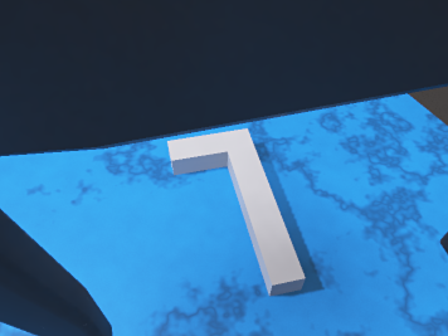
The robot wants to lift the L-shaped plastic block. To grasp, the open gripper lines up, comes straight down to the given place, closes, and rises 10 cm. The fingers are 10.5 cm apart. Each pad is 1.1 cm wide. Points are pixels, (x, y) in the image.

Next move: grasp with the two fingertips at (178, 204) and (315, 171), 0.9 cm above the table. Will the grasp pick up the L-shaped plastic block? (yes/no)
yes
